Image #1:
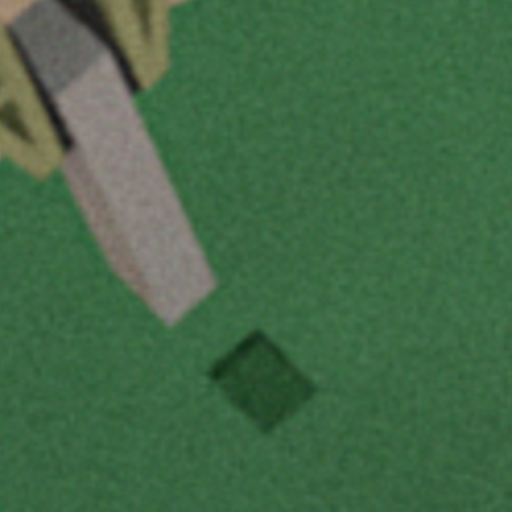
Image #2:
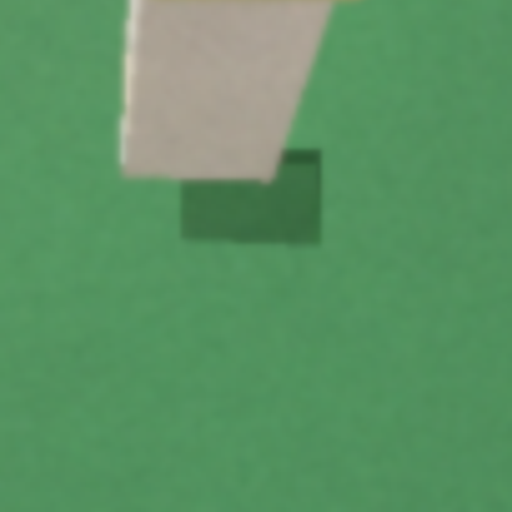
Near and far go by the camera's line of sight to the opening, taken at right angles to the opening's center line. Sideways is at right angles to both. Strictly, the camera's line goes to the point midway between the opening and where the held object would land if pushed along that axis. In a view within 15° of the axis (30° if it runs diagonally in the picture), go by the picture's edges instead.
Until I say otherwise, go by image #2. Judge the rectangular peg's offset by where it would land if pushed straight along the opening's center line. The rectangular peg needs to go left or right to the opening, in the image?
Right
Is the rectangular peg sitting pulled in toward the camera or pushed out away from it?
Pulled in toward the camera, 4 mm.
